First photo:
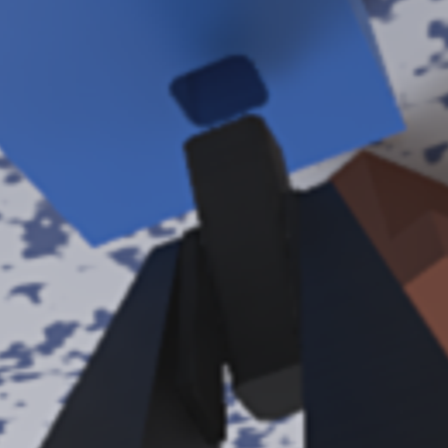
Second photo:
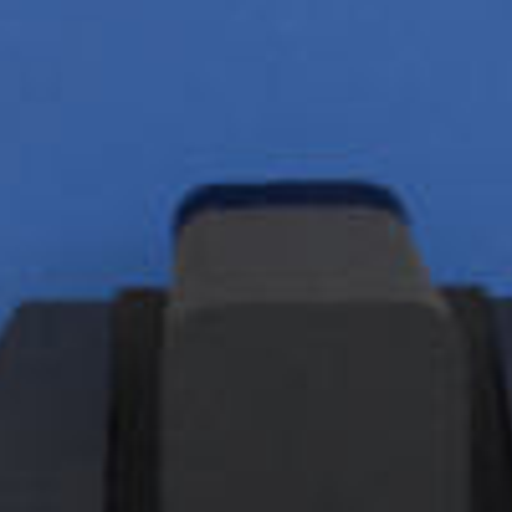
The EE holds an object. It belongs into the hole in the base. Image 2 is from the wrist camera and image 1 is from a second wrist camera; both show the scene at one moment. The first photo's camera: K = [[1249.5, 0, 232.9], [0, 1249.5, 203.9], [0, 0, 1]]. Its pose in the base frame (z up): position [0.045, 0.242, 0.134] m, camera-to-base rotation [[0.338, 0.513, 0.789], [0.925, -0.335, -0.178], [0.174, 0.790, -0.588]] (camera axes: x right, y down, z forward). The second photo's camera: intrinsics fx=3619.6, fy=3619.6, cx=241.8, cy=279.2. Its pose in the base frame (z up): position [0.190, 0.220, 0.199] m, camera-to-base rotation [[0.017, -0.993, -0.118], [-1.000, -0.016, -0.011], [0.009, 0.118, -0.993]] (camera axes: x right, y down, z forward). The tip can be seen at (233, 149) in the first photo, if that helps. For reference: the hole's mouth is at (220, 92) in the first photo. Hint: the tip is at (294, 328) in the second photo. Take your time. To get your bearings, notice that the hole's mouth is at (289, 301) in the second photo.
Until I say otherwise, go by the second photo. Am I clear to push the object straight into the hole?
Yes. It's lined up and straight, so slide it straight in.

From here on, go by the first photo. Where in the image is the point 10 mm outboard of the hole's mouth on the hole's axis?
(233, 149)

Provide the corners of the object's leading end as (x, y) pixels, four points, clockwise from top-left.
(177, 141), (258, 109), (287, 157), (210, 186)

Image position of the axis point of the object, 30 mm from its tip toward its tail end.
(279, 349)

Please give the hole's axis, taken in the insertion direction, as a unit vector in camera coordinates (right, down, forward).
[-0.17, -0.79, 0.59]

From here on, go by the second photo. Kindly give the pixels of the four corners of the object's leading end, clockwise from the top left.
(173, 209), (414, 207), (414, 446), (175, 448)

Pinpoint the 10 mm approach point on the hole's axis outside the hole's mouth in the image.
(294, 328)

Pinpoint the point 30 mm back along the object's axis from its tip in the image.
(311, 430)

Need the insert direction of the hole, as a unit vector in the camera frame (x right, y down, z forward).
[-0.01, -0.12, 0.99]

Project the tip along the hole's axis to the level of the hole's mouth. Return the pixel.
(289, 301)

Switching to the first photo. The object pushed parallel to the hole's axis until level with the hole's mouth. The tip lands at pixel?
(220, 92)
